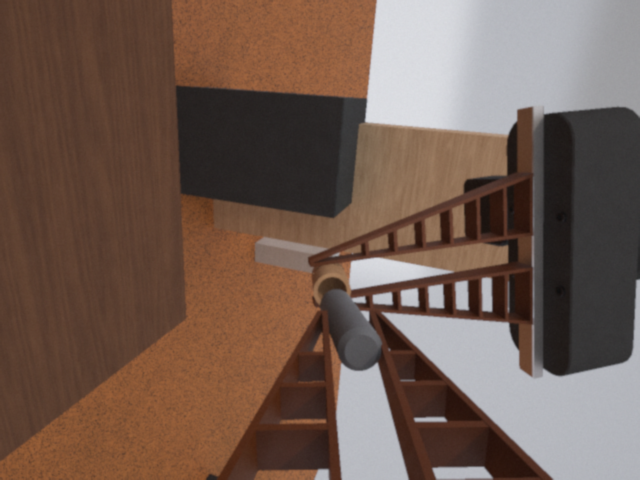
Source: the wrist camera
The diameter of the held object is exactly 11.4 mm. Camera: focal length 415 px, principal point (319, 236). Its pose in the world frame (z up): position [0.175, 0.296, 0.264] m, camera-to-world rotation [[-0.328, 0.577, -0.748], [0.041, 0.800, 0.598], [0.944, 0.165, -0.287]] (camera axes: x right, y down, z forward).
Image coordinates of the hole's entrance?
(332, 291)
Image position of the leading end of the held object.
(335, 304)
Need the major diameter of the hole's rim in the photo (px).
29
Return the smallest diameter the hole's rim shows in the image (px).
28
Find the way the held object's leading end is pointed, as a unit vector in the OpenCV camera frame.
[-0.10, -0.09, 0.99]
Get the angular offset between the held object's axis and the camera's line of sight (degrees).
17
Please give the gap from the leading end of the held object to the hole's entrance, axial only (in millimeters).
20.7
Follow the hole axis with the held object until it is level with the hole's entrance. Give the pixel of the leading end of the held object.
(330, 286)
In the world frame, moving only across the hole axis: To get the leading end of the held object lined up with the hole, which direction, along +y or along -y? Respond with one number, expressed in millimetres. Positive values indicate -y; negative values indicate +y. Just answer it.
-1.9
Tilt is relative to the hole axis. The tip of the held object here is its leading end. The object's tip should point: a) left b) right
b
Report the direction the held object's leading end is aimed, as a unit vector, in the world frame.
[-0.76, 0.51, -0.39]
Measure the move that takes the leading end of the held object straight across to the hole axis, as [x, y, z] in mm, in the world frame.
[0.7, 1.9, 0.7]
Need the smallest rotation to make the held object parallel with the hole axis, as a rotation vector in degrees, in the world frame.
[-1, 3, 5]
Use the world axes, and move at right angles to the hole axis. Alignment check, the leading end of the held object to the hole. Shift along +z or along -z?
+z
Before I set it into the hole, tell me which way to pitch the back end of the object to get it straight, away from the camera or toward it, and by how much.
Away from the camera by 5°
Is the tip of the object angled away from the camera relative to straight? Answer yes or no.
yes
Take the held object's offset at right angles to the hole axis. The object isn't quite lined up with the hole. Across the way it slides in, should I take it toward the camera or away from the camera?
away
